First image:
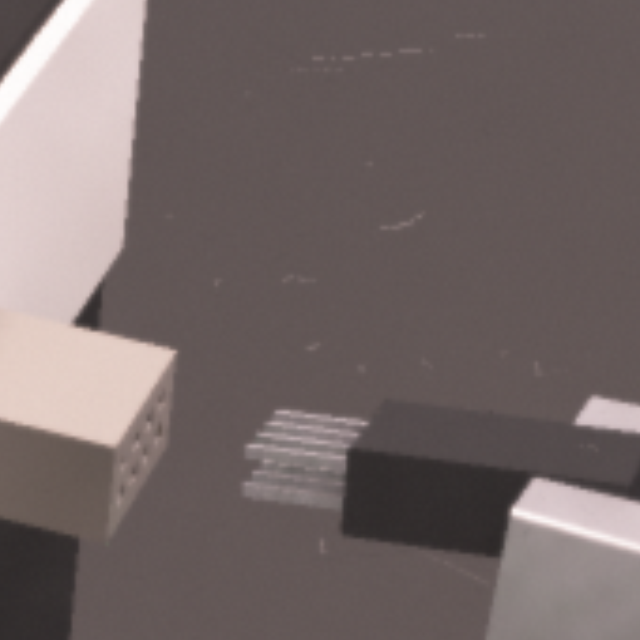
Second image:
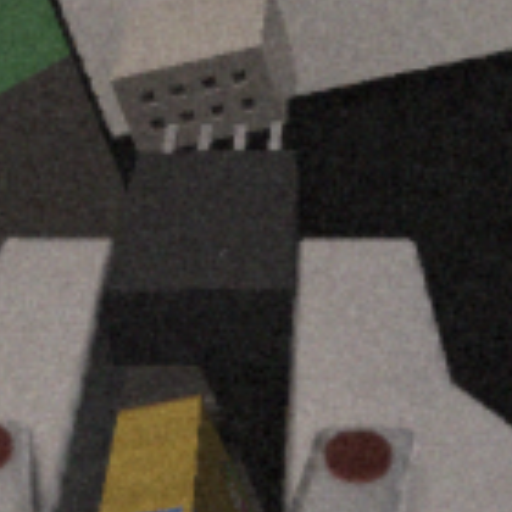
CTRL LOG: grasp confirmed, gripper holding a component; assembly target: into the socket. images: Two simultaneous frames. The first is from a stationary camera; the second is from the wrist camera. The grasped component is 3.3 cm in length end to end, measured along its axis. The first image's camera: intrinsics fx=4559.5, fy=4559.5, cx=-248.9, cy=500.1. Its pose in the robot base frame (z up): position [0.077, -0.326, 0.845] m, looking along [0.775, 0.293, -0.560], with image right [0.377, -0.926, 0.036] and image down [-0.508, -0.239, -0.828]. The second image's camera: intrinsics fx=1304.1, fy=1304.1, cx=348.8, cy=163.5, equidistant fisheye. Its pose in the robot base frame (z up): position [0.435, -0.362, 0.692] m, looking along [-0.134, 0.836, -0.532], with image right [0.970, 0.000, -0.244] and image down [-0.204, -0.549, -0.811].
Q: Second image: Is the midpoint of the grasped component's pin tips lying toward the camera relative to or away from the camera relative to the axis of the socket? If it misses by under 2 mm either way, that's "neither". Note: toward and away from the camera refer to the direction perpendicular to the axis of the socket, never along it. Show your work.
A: The second image: tip at (225, 143), socket at (198, 102)
The first image: tip at (259, 452), socket at (141, 446)
Let g be the gap along the axis, d the offset away from the second image's camera, and s the offset to the right in the second image
s ≈ 3.6 mm
In the second image it looks 3.6 mm out along the axis: 0.52 g + 0.86 d - 0.02 s = 3.6
In the first image it looks 10.1 mm out along the axis: 0.98 g + 0.03 d + 0.21 s = 10.1
Solving: g = 9.6 mm, d = -1.5 mm
Final answer: neither
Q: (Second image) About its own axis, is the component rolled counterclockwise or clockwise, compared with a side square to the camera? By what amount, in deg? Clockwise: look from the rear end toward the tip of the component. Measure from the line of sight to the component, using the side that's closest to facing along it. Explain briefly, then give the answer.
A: Across its tip, its midline runs from (169, 144) to (281, 143)
Square to the camera, that would run from (169, 136) to (281, 151)
So it's rolled about 10° counterclockwise
Final answer: counterclockwise, 10 degrees
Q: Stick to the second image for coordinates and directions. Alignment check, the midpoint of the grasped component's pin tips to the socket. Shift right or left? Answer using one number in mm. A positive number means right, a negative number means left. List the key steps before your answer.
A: Tip at (225, 143), socket at (198, 102)
Gap along the axis ≈ 9.6 mm
Pushed straight in, it lands at (232, 96)
Its miss has a component of 33.1 px right
Scale that way ≈ 9.19 px/mm
Offset = 33.1 / 9.19 = 3.6 mm
Final answer: -3.6
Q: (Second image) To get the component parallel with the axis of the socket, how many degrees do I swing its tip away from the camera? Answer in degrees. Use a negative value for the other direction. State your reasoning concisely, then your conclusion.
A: Tip at (225, 143)
30 mm back along its center line: (203, 306)
If it were straight, that would be at (197, 336)
The difference has a component of 28.9 px toward the camera
At about 9.14 px/mm, that's 28.9 / 9.14 = 3.2 mm
Its rear end leans asin(3.2 / 30) = 6° that way, so its tip points away from the camera
Final answer: -6
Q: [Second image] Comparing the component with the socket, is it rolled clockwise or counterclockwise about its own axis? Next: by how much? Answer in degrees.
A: clockwise, 14 degrees
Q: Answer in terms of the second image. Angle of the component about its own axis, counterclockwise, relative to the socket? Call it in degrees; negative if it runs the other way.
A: -14
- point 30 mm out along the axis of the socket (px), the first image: (474, 529)
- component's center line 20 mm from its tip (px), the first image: (485, 483)
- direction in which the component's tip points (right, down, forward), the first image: [-0.94, -0.14, 0.31]
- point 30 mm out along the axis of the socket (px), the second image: (166, 272)
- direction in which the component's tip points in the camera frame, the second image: [-0.02, -0.46, 0.89]
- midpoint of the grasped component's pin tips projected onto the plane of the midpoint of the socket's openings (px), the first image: (155, 426)
